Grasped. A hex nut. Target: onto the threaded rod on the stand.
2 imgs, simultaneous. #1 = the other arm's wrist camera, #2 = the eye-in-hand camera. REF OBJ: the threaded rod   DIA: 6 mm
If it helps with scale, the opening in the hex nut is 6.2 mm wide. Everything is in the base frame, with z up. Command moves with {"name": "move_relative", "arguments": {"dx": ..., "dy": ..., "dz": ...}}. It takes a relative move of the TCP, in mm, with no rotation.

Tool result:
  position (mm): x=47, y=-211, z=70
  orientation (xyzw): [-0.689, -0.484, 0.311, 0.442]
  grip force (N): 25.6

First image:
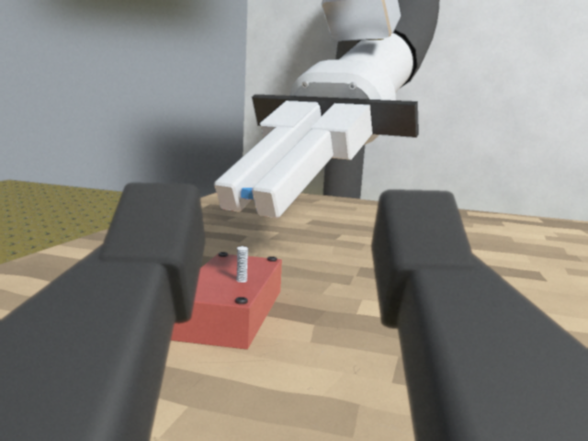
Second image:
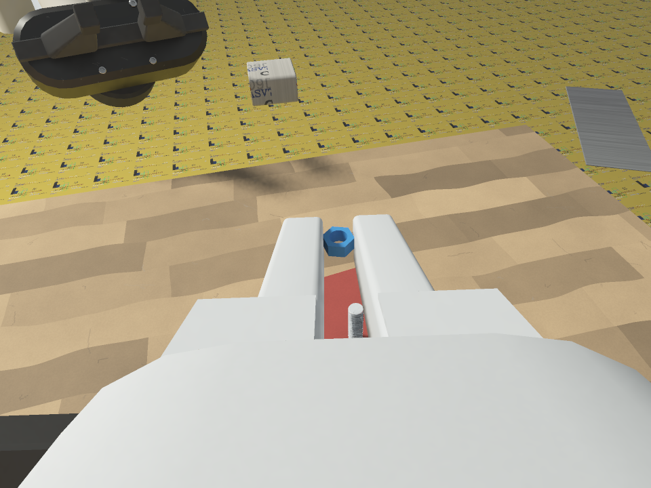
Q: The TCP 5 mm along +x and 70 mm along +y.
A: {"name": "move_relative", "arguments": {"dx": 5, "dy": 70, "dz": 0}}
